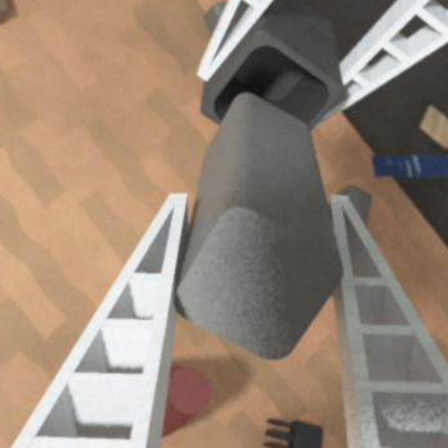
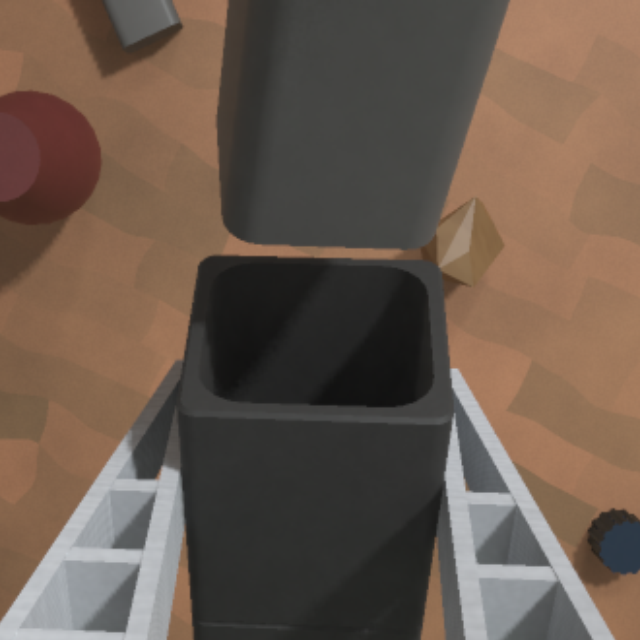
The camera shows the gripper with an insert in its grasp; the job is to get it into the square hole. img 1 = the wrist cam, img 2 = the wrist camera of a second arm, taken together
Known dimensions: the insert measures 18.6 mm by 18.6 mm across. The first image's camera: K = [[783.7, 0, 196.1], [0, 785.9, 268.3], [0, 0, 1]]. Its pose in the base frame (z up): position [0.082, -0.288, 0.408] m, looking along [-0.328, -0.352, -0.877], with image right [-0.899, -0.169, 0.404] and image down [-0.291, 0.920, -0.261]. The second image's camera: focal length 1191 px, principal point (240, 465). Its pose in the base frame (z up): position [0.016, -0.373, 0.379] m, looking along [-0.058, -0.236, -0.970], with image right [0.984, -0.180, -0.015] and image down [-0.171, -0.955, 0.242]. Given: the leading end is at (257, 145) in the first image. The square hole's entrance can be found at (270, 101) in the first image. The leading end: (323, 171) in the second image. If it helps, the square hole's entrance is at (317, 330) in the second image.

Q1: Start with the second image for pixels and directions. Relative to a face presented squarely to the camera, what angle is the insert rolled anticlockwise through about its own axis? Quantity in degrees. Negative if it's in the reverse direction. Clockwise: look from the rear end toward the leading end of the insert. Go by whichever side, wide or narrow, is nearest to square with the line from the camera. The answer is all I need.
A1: +13
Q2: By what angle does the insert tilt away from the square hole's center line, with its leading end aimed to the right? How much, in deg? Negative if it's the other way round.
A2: -7
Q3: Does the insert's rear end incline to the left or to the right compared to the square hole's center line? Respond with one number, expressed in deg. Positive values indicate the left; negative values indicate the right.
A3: -7
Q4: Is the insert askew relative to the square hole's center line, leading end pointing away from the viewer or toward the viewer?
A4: away
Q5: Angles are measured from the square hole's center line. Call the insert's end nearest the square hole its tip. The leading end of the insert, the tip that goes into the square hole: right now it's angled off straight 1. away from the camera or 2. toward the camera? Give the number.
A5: 1
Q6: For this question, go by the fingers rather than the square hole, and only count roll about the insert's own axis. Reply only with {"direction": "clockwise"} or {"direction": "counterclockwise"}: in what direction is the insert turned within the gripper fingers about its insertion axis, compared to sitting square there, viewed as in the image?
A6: {"direction": "clockwise"}
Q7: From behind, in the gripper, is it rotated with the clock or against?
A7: with
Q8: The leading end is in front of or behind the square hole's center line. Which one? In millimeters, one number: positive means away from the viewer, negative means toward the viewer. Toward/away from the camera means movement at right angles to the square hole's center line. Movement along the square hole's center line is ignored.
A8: +4.9
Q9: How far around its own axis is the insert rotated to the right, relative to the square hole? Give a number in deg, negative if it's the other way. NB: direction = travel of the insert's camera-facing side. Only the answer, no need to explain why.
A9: +7
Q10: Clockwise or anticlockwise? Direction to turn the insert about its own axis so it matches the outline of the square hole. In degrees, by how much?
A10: 7 deg clockwise
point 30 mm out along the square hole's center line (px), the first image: (271, 167)
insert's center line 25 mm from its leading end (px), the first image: (257, 182)
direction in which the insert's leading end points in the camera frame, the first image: [0.07, -0.41, 0.91]
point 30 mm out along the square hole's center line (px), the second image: (328, 17)
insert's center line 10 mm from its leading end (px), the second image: (342, 77)
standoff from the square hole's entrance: 13.9 mm
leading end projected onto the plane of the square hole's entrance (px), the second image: (318, 298)
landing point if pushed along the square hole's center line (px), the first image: (257, 116)
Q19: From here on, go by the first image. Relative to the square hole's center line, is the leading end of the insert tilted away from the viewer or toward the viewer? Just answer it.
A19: away
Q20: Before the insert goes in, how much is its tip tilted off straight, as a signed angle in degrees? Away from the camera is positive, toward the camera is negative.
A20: +13°
